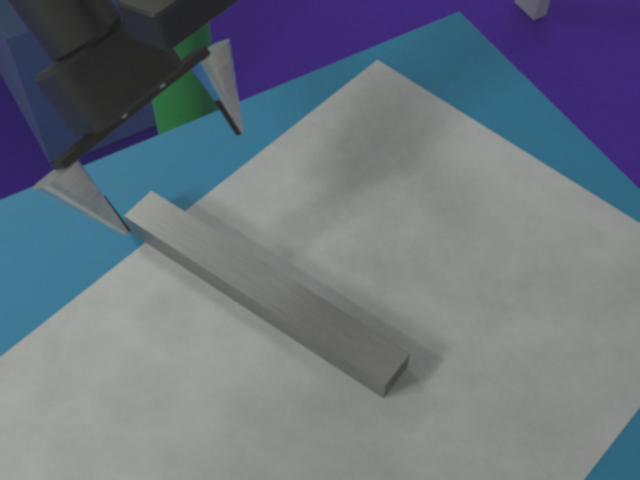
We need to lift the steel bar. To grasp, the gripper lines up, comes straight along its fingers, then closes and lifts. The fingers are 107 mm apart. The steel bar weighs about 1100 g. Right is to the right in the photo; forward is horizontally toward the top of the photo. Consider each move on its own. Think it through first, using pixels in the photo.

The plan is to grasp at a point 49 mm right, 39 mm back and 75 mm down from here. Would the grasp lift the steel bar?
Open fingertips: (211, 340) and (307, 242)
Their height above the table: 9 mm
Way in: clear.
The fingers overlap it by 16 mm from their tips.
Width at the pads: 30 mm
Once gripped, the pads press on it head-on.
Weight: about 1100 g
Center of mass: (260, 288)
The pads can hold that.
Answer: Yes.

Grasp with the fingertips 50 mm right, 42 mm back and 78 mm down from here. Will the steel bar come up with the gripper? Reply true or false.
Open fingertips: (212, 345) and (309, 248)
Their height above the table: 6 mm
Way in: clear.
The fingers overlap it by 20 mm from their tips.
Width at the pads: 30 mm
Once gripped, the pads press on it head-on.
Weight: about 1100 g
Center of mass: (260, 288)
The pads can hold that.
Answer: true

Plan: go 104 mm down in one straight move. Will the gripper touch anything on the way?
Path of the gripper's tip: (186, 181) to (201, 266)
Height above the table: 84 mm to -20 mm
After 83 mm, a finger hits the table at (244, 206).
Answer: Yes.

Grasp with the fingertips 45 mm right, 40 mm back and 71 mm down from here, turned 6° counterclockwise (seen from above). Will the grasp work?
Open fingertips: (210, 342) and (296, 236)
Their height above the table: 13 mm
Way in: clear.
The fingers overlap it by 11 mm from their tips.
Width at the pads: 30 mm
Once gripped, the pads press on it head-on.
Weight: about 1100 g
Center of mass: (260, 288)
The pads can hold that.
Answer: Yes
